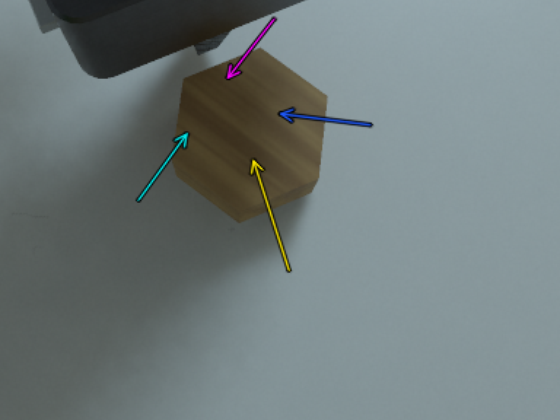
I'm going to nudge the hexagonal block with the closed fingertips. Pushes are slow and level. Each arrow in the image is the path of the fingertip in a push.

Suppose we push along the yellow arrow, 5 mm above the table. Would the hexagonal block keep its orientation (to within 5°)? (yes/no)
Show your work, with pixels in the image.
The push goes from (289, 270) to (253, 160).
In the image, it goes mostly up.
The center of mass is at (249, 137). Projected to the push's height, it's at (248, 143).
The push's line passes through the center of mass.
Pushing up, through the center of mass, slides it with almost no turn.
Answer: yes
